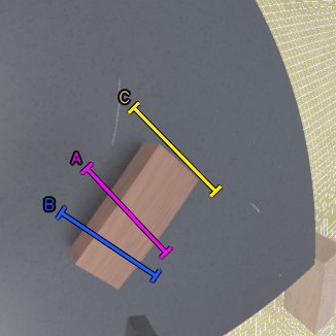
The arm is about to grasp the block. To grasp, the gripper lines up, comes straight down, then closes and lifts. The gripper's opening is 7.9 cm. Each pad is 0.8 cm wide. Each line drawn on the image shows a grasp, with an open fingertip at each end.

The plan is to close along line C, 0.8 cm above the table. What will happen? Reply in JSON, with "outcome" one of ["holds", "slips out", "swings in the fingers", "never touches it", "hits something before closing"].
{"outcome": "never touches it"}
